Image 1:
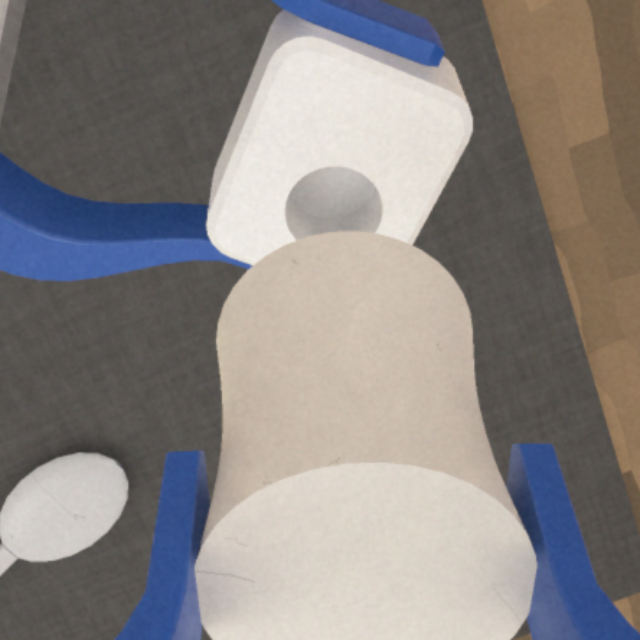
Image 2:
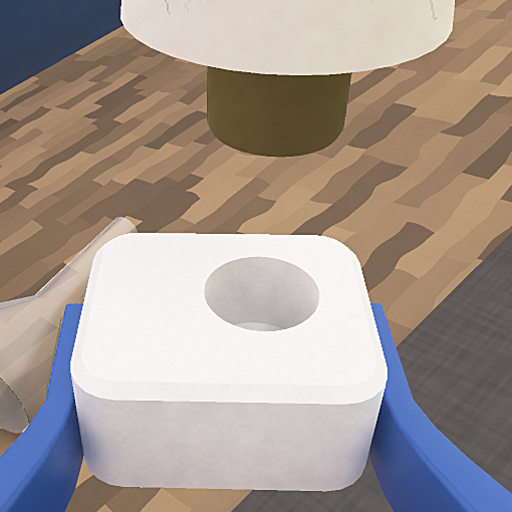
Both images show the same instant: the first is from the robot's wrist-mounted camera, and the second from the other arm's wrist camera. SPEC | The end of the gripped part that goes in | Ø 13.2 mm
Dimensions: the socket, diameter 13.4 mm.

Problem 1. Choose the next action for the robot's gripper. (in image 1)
It's lined up and straight, so slide it straight in.
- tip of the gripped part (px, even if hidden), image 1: (339,293)
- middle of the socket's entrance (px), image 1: (333,211)
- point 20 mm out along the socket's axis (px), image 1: (339,288)
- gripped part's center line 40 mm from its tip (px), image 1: (359,529)
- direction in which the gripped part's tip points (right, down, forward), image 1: [0.01, -0.60, 0.80]
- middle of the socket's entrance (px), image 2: (261,291)
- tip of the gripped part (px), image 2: (274,125)
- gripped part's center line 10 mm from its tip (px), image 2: (282,21)
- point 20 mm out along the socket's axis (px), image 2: (273,136)
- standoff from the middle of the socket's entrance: 21 mm
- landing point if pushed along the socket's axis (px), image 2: (261,291)
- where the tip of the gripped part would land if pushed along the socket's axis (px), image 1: (333,211)
